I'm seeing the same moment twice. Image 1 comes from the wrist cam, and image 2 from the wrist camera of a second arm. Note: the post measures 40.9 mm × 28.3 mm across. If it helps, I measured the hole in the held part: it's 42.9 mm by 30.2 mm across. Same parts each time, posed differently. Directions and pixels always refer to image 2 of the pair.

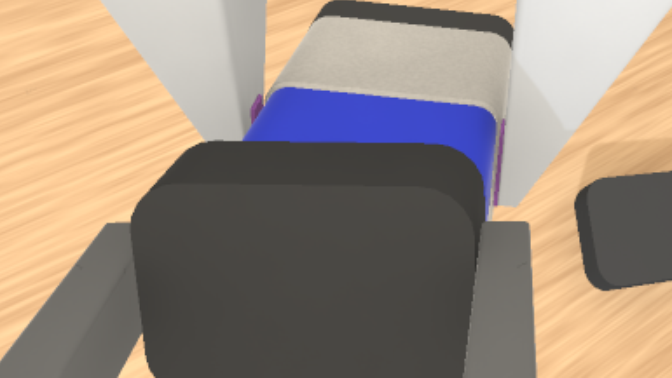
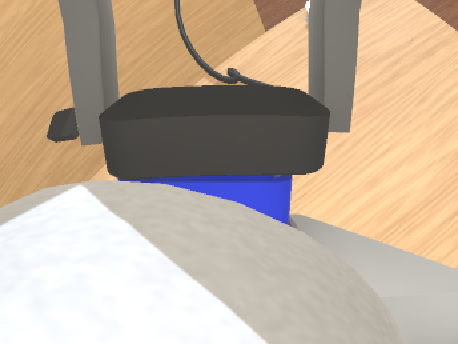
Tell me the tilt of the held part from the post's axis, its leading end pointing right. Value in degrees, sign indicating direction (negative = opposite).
-1

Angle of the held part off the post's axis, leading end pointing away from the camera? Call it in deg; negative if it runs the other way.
+5

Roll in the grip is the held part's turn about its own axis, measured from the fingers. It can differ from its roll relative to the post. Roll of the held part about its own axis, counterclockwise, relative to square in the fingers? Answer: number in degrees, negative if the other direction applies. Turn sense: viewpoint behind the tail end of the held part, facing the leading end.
0

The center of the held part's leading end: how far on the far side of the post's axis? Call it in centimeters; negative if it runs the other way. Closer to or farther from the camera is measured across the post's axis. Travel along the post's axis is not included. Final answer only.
-0.3
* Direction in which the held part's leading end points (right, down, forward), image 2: [-0.02, 0.82, 0.57]

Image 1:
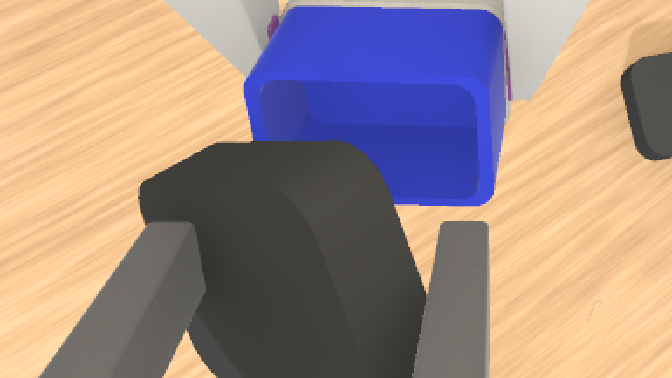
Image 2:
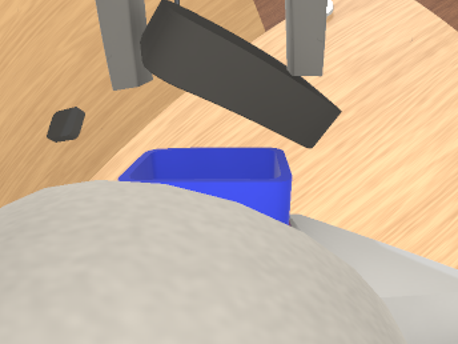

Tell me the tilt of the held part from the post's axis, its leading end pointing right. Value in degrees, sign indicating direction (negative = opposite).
-32

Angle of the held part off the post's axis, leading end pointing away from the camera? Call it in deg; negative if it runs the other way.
+10

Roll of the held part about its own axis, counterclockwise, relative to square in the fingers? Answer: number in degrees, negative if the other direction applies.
+22

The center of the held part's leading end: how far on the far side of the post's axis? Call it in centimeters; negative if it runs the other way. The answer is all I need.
+0.4
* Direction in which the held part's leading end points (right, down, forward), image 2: [-0.54, 0.67, 0.51]

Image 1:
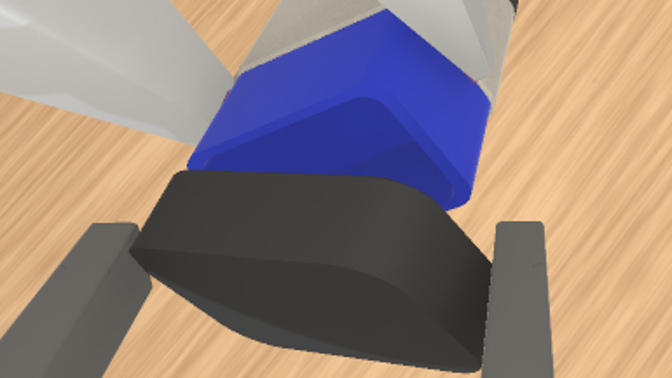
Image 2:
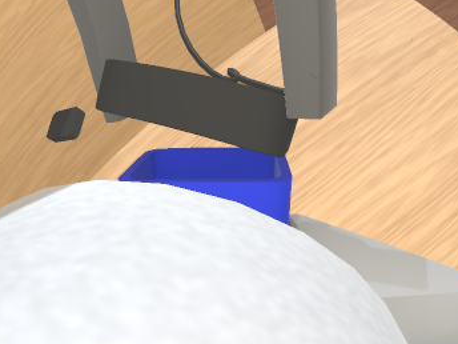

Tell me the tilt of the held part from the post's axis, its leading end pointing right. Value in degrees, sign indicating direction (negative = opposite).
-17

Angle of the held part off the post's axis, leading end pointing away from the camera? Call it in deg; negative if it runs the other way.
-7

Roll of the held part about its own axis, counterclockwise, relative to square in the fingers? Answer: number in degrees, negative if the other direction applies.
+21

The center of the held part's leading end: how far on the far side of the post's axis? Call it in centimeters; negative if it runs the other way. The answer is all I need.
+0.4
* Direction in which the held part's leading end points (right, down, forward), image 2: [-0.27, 0.90, 0.34]

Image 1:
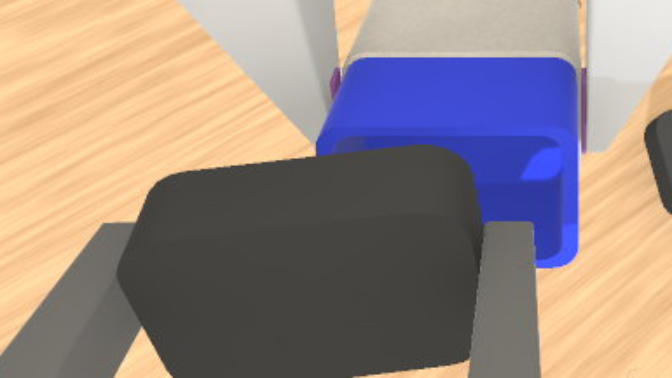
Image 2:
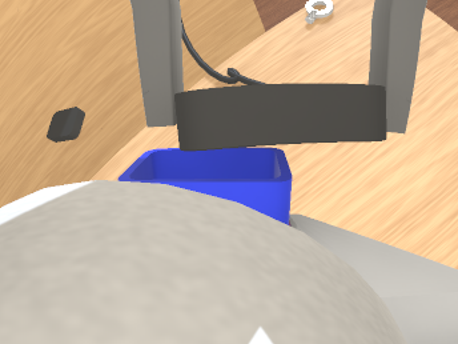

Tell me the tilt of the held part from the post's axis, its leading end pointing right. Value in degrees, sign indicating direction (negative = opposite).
+4

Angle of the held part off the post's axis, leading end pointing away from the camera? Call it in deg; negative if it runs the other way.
-9

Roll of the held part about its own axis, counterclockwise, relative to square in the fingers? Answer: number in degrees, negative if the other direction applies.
+5

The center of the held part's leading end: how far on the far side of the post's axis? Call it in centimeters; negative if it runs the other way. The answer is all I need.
+0.1
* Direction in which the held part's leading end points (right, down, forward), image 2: [0.07, 0.93, 0.35]

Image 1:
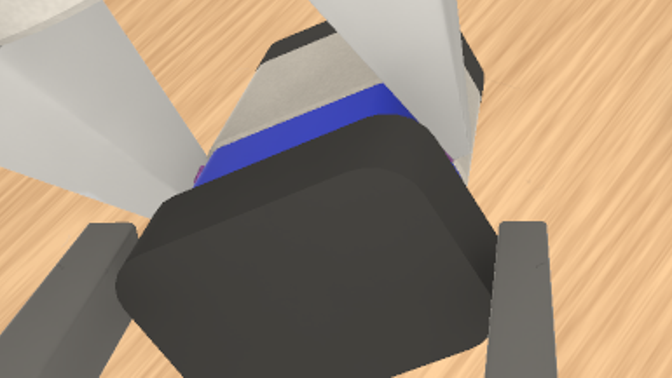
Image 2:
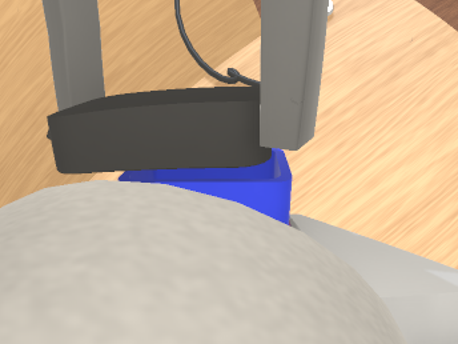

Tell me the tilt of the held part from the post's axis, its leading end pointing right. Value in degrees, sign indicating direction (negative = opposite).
0

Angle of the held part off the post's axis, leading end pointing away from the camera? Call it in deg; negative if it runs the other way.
0

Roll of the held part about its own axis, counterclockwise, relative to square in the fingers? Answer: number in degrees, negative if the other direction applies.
+25

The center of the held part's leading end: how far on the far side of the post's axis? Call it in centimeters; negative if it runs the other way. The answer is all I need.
-0.3
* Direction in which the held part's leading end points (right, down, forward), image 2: [0.01, 0.87, 0.50]
